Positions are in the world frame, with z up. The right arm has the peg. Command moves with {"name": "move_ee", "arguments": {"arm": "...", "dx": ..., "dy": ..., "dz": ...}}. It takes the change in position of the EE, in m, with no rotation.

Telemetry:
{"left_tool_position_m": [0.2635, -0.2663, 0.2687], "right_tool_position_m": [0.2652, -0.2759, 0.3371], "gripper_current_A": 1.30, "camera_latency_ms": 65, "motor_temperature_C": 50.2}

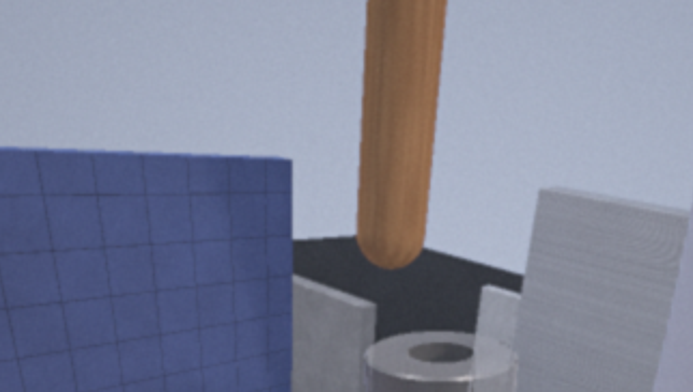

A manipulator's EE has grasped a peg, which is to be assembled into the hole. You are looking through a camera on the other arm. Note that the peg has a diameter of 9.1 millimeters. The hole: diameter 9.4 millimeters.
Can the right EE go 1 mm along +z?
{"name": "move_ee", "arguments": {"arm": "right", "dx": 0.0000, "dy": 0.0000, "dz": 0.0010}}
